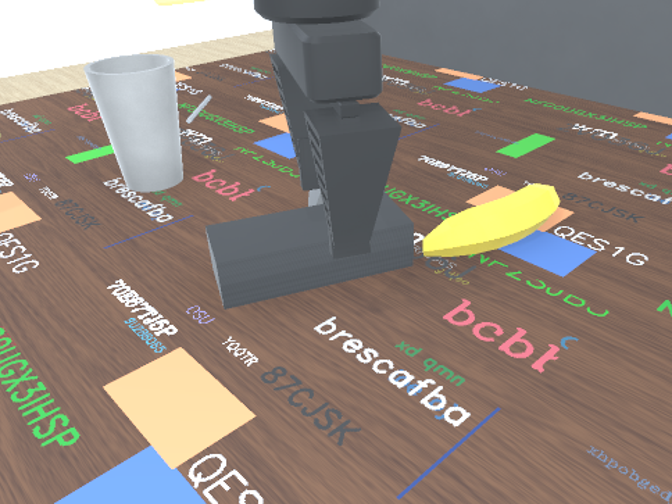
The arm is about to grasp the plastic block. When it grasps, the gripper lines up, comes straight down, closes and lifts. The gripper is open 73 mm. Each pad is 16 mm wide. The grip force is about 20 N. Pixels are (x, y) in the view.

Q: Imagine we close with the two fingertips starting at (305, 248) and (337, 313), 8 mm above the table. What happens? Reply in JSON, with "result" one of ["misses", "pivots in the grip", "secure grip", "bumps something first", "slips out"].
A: {"result": "bumps something first"}
